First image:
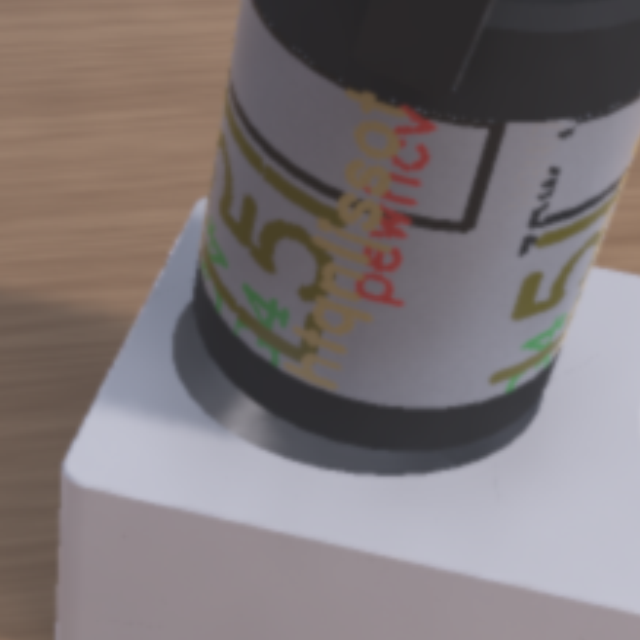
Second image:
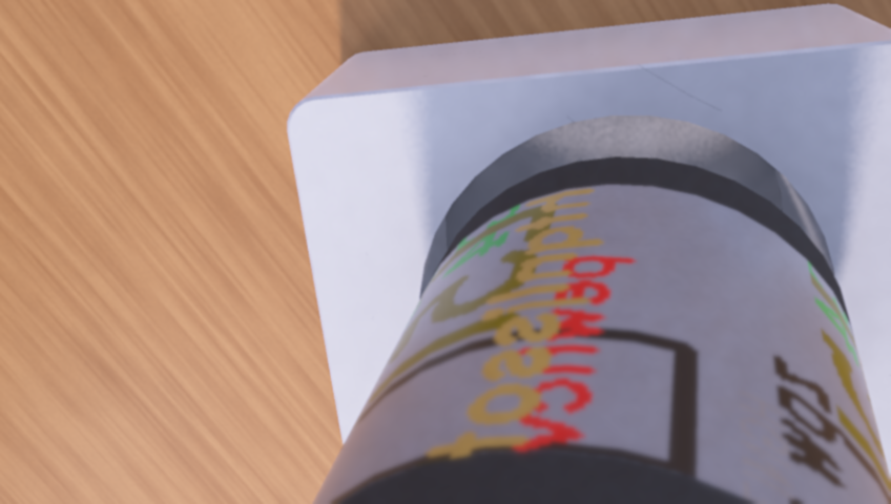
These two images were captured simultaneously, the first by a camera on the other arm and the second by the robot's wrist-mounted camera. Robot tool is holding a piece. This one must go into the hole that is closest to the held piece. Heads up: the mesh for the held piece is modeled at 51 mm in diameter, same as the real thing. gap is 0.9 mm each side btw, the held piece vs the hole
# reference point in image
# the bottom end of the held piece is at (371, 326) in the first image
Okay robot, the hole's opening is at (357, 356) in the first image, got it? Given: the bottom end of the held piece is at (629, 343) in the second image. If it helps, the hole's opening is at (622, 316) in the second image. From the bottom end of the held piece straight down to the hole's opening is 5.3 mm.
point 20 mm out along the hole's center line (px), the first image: (376, 237)
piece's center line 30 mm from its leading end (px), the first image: (416, 157)
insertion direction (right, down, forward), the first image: [-0.06, 0.79, 0.61]
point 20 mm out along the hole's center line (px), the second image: (632, 392)
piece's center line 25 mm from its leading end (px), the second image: (612, 470)
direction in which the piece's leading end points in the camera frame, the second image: [0.24, -0.44, 0.87]
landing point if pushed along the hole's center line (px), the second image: (626, 324)
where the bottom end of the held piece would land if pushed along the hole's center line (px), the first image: (366, 356)
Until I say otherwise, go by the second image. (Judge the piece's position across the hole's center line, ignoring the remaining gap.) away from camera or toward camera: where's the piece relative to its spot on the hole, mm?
away from camera, 1.3 mm
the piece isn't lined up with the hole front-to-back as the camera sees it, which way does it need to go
forward, toward the camera
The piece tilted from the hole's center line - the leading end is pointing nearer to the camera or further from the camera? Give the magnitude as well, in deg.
nearer, 4°
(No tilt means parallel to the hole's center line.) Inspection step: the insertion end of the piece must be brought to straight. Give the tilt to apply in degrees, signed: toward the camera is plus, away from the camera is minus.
-4°
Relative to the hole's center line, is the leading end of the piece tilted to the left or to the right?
right
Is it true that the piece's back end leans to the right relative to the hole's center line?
no
